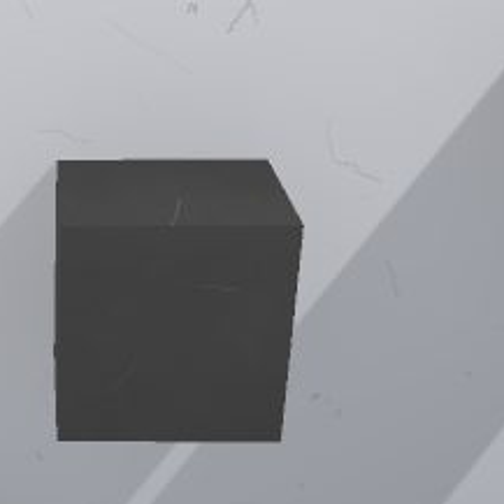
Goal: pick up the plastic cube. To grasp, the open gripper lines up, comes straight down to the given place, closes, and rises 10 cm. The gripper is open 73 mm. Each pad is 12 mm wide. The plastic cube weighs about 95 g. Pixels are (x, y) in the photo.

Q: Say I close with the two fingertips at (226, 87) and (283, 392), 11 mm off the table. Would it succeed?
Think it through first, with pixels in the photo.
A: Way in: clear.
The fingers overlap it by 36 mm from their tips.
Width at the pads: 48 mm
Once gripped, the pads press on it about 5° from head-on.
Weight: about 95 g
Center of mass: (165, 296), 22 mm horizontally from the middle of where it's gripped
The pads can hold that.
Answer: Yes
